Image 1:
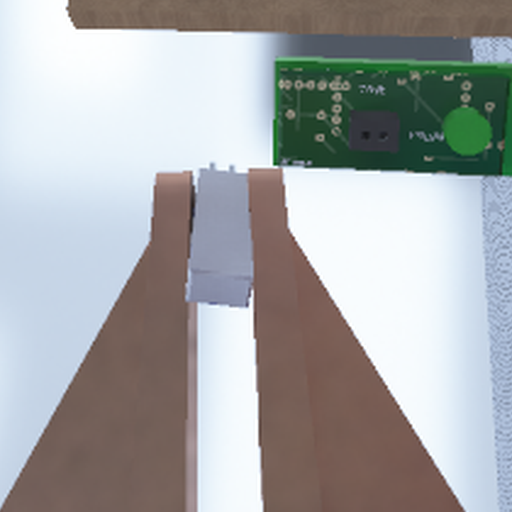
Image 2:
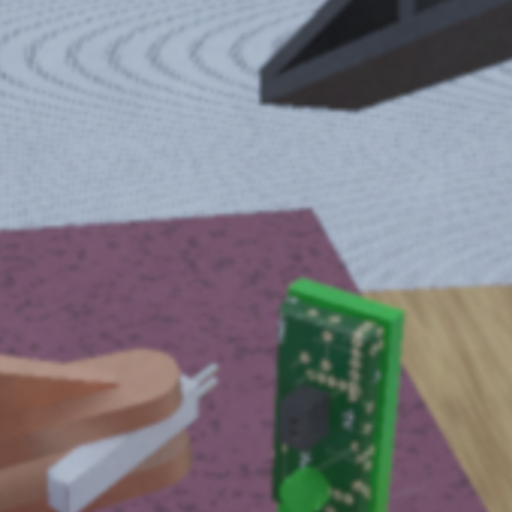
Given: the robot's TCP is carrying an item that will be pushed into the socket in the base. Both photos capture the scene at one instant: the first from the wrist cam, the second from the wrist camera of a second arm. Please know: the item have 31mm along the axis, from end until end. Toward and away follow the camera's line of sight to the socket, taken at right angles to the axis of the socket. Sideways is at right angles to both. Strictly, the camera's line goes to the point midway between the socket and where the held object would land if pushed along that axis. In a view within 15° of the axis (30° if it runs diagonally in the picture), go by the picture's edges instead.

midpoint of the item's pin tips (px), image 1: (221, 165)
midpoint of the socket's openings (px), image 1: (374, 135)
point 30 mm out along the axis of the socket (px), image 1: (384, 198)
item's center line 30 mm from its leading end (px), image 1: (219, 284)
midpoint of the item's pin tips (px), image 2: (215, 373)
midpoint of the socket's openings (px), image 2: (292, 427)
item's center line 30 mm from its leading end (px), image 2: (63, 491)
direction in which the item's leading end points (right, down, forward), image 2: [0.66, -0.52, 0.54]
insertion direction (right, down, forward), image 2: [0.60, -0.44, 0.67]
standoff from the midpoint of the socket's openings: 22.9 mm
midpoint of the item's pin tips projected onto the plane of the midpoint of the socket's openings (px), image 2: (304, 309)
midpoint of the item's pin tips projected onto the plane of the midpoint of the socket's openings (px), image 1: (242, 124)
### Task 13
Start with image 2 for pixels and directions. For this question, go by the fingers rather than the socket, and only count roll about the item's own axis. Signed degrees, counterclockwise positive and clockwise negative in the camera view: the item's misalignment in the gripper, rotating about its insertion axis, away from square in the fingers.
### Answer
-10°
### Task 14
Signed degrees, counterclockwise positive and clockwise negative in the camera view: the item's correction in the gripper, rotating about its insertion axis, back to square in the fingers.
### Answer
10°
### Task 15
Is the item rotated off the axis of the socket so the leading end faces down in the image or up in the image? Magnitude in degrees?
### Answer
up, 1°
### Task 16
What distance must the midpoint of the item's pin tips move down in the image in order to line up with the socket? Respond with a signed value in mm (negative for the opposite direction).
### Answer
13.0
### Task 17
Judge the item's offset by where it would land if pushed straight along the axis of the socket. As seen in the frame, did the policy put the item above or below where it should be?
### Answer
Above
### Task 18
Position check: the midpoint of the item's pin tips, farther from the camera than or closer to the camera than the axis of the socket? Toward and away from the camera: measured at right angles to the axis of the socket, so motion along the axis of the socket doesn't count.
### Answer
closer
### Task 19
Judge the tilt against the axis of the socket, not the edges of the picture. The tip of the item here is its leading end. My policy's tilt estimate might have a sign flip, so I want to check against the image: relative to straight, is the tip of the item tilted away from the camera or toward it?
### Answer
The tip is tilted toward the camera.
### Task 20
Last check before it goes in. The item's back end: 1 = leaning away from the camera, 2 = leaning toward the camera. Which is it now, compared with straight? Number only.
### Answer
1
